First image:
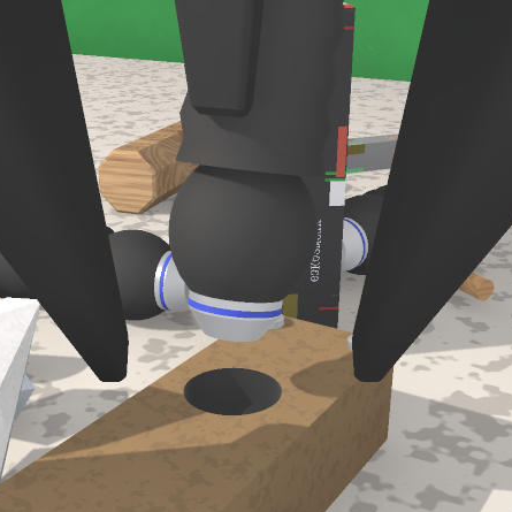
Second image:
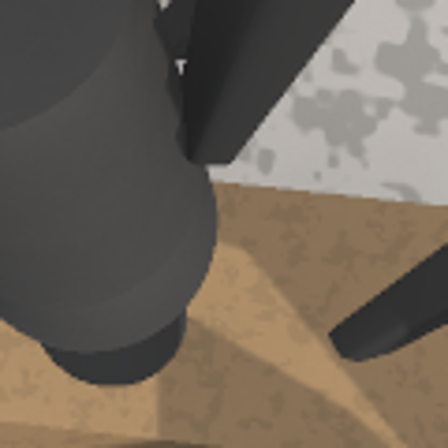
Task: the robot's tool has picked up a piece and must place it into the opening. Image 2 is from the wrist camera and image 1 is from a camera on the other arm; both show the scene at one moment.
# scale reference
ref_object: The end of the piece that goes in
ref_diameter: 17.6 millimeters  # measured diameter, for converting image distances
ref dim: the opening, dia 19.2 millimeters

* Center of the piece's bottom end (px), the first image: [231, 334]
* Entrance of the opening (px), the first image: [232, 390]
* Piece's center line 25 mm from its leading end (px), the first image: [246, 201]
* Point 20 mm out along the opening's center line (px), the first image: [232, 295]
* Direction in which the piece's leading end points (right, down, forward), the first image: [-0.11, 0.97, 0.22]
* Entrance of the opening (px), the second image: [109, 310]
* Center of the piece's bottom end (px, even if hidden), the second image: [116, 280]
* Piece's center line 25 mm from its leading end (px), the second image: [76, 199]
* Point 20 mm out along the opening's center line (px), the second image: [121, 255]
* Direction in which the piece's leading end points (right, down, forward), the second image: [0.23, 0.45, 0.86]
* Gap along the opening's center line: 12.0 mm
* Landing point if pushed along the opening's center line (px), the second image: [109, 311]
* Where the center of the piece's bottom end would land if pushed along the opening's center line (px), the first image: [231, 390]
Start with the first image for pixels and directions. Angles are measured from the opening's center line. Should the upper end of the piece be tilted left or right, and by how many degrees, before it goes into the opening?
Left, 6 degrees
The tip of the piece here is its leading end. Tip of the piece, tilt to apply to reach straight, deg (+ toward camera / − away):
-12°
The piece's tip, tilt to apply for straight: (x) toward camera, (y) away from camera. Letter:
y
